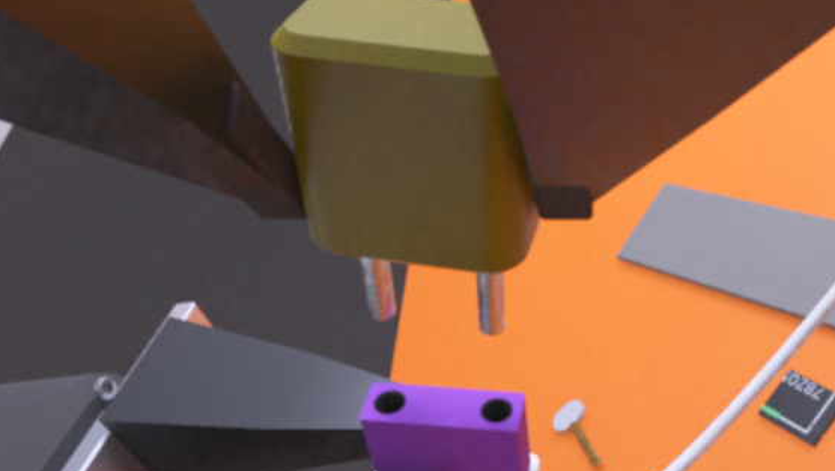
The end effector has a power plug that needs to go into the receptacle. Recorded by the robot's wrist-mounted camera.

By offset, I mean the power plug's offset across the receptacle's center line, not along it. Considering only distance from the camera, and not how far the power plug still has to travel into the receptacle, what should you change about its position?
Move it closer to the camera

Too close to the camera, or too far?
Too far.

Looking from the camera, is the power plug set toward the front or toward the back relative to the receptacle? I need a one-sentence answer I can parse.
It is set toward the back.

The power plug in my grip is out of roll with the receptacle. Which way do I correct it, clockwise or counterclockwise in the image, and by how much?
Counterclockwise, by 3.3°.

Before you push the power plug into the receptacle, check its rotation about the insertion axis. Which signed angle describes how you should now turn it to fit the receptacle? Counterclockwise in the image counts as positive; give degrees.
+3.3°

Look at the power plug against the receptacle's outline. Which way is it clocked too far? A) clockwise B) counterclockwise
A

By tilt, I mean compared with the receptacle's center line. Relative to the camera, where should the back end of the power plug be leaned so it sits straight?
Toward the camera

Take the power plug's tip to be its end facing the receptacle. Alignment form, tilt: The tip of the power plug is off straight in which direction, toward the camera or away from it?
The tip is off straight by 1.7° toward the camera.

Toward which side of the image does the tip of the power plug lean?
Left

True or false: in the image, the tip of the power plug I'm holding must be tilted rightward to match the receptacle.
True

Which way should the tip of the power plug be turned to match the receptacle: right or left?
Right

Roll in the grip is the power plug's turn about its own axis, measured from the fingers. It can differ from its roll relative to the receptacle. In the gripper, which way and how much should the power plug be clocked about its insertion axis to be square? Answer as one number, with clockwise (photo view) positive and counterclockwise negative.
-8.2°

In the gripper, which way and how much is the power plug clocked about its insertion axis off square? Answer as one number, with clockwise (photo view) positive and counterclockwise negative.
8.2°

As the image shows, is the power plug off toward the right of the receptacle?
Yes

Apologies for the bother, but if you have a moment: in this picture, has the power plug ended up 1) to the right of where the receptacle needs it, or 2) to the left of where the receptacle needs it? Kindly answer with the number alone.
1
